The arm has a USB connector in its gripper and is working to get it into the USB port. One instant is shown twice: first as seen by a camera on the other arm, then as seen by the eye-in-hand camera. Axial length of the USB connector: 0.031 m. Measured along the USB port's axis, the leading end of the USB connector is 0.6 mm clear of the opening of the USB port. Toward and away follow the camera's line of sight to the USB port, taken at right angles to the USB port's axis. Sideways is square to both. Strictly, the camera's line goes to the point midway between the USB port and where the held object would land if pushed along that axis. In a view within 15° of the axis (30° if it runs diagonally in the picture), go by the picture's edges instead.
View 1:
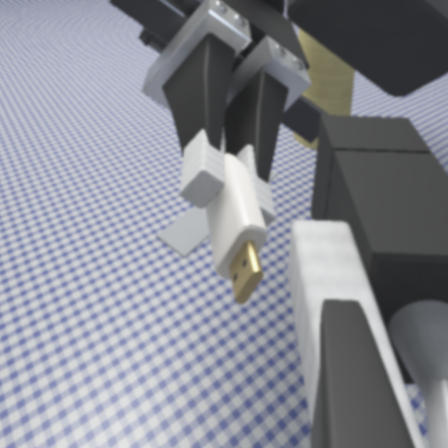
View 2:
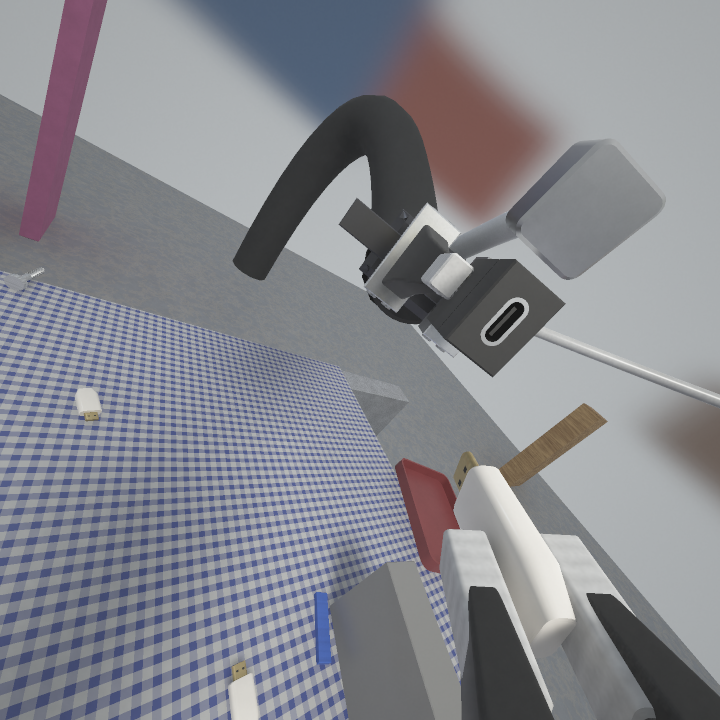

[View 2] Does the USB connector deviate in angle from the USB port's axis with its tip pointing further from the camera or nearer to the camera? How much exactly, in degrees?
Nearer, 9°
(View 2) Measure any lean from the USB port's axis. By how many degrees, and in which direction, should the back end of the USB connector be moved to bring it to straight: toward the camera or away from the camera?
9°, toward the camera
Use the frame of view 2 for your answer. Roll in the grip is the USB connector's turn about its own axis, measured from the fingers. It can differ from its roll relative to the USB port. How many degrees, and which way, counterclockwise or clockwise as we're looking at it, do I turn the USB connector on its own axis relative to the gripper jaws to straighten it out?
10 degrees counterclockwise
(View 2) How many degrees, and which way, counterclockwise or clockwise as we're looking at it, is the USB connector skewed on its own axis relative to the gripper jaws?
10 degrees clockwise
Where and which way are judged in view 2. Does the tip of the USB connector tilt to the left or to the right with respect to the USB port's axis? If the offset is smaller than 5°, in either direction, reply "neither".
neither
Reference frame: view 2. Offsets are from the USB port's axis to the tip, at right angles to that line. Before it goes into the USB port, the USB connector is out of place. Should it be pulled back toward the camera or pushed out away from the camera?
Pulled back
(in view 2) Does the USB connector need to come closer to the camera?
Yes.
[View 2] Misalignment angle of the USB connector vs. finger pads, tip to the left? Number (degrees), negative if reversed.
7
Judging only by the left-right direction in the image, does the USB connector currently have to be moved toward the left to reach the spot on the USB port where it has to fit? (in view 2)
No
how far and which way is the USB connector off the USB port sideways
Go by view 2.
23.6 mm left
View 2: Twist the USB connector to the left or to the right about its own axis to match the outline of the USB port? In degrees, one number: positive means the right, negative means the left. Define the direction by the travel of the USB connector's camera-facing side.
27
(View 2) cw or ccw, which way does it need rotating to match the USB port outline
cw
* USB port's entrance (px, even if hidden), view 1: (356, 165)
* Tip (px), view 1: (249, 288)
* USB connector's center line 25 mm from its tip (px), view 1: (226, 187)
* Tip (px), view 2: (462, 465)
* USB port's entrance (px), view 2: (504, 322)
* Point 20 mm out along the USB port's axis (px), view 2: (564, 352)
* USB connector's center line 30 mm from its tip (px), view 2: (544, 628)
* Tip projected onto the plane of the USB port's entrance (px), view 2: (461, 463)
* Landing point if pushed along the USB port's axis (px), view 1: (249, 292)
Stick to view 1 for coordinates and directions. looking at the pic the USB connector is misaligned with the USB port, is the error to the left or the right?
to the left
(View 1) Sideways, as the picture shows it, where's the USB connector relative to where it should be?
Too far left
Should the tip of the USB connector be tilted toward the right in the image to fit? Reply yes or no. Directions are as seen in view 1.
no
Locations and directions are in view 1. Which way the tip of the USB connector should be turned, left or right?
It should be turned to the left.
